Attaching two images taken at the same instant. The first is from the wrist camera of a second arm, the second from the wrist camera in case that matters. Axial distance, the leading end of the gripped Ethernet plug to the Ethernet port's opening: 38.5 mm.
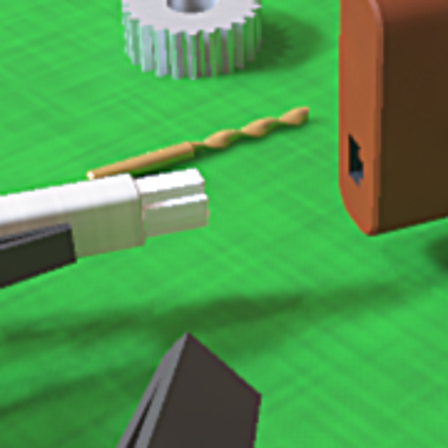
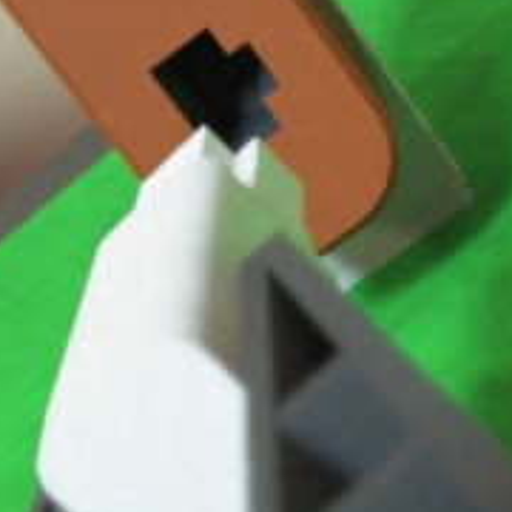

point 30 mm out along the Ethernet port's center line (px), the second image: [217, 180]

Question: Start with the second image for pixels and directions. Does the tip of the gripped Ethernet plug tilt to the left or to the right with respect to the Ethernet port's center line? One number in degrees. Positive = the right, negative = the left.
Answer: 3
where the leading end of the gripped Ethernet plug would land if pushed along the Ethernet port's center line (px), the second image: [223, 99]
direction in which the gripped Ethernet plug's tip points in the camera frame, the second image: [0.05, -0.40, 0.92]
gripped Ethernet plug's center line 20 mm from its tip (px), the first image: [116, 213]

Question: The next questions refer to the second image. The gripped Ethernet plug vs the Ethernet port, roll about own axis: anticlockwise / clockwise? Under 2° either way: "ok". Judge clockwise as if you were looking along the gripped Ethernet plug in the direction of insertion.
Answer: anticlockwise

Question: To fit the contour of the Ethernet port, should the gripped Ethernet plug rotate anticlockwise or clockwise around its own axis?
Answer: clockwise
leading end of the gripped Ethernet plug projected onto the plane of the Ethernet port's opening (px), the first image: [354, 163]

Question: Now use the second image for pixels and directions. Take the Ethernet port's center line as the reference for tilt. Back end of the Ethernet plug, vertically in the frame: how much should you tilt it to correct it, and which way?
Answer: 2°, up
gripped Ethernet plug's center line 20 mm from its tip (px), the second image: [216, 297]
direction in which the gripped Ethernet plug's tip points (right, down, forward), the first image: [0.93, -0.19, 0.33]
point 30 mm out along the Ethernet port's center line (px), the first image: [236, 187]
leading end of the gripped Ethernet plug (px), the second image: [227, 209]
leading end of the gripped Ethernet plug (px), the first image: [202, 197]
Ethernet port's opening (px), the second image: [215, 99]
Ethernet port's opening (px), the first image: [354, 160]
